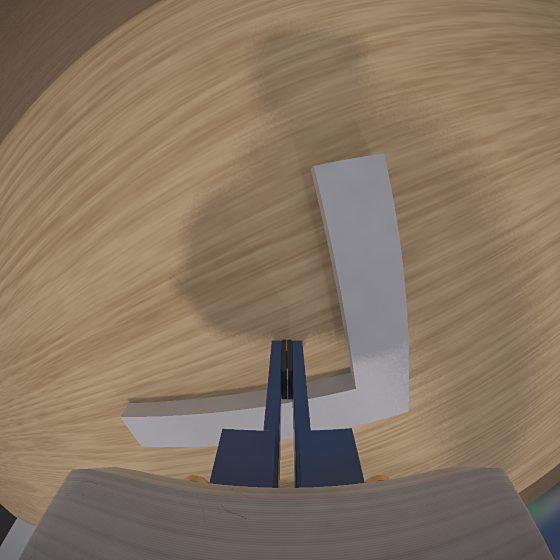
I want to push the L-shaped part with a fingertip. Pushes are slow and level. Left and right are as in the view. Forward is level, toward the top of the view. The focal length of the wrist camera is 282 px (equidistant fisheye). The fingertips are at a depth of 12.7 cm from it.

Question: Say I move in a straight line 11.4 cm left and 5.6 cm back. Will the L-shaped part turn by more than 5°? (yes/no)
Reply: no
